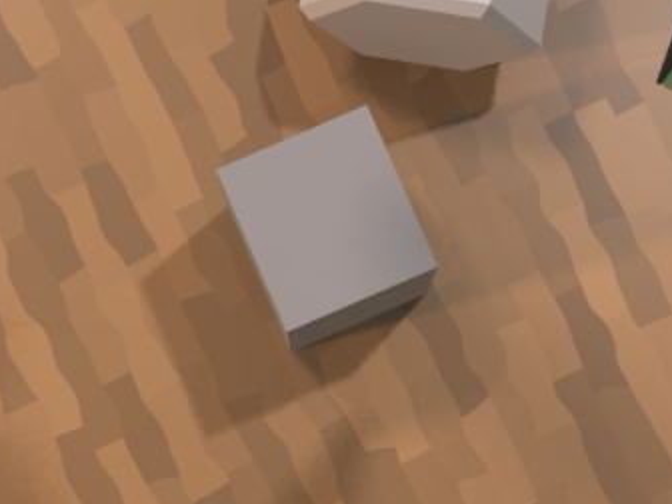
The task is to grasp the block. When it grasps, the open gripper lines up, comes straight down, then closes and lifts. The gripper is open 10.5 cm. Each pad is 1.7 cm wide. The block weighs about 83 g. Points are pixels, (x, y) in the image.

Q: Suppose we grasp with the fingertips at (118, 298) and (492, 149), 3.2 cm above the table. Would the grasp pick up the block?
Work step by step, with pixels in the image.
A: Way in: clear.
The fingers overlap it by 1.8 cm from their tips.
Width at the pads: 4.0 cm
Once gripped, the pads press on it head-on.
Weight: about 83 g
Center of mass: (327, 234), 0.3 cm horizontally from the middle of where it's gripped
The pads can hold that.
Answer: Yes
